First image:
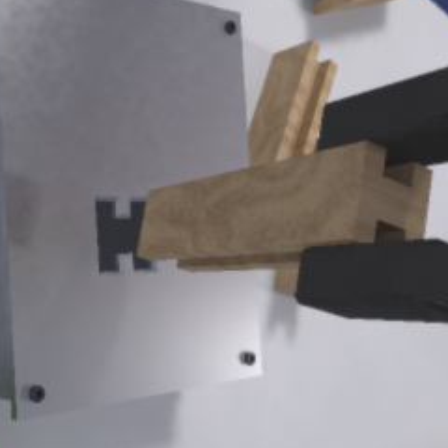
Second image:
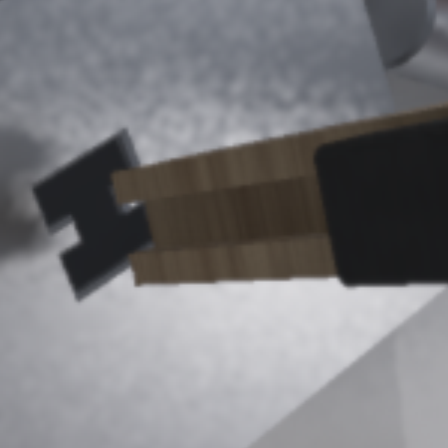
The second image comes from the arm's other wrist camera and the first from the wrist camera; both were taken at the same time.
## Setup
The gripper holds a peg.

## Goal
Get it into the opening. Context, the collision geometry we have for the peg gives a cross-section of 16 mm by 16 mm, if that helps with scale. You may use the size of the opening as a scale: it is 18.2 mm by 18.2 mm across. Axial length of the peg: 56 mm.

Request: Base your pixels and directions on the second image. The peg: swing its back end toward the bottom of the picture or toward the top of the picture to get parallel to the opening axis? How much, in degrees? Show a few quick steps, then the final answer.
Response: Tip at x=168, y=217
20 mm back along its center line: x=271, y=204
If it were straight, that would be at x=278, y=223
The difference has a component of 17.9 px toward the top of the picture
At about 8.06 px/mm, that's 17.9 / 8.06 = 2.2 mm
Its back end leans asin(2.2 / 20) = 6° that way, so its tip points toward the bottom of the picture
So: down, 6°

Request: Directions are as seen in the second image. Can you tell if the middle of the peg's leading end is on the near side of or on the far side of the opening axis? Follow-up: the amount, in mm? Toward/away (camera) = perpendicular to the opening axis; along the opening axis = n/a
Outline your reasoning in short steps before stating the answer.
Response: The second image: tip at x=168, y=217, opening at x=102, y=214
The first image: tip at x=170, y=231, opening at x=126, y=235
Let g be the gap along the axis, d the offset away from the second image's camera, and s the offset downward in the second image
s ≈ 0.0 mm
In the second image it looks 9.2 mm out along the axis: 0.62 g + 0.78 d = 9.2
In the first image it looks 0.3 mm across the axis (down is positive): -0.83 d + 0.56 s = 0.3
Solving: g = 15.3 mm, d = -0.4 mm
So: near side, 0.4 mm

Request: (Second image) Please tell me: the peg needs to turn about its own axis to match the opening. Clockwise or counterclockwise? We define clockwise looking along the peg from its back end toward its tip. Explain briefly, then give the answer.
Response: Across its tip, its midline runs from x=157, y=162 to x=180, y=273
Matched to the opening, that would run from x=145, y=167 to x=192, y=267
So it's rolled about 16° clockwise
So: counterclockwise

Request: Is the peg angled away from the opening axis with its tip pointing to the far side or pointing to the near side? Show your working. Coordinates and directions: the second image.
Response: If it were straight, the peg would be seen about 42° from end-on
It's seen about 38° from end-on
Its back end leans 42 - 38 = 4° to the near side, so its tip points to the far side
So: far side

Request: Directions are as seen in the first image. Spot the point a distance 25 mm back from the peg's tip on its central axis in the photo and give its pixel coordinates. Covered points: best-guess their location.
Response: x=248, y=221

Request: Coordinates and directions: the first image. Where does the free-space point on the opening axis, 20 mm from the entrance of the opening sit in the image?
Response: x=185, y=228

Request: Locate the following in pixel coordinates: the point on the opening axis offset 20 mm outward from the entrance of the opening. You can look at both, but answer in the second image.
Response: x=194, y=218

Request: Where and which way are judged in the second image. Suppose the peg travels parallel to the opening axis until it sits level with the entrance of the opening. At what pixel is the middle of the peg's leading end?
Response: x=100, y=214

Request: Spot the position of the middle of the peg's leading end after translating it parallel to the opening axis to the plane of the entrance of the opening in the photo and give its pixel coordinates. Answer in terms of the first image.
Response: x=126, y=236
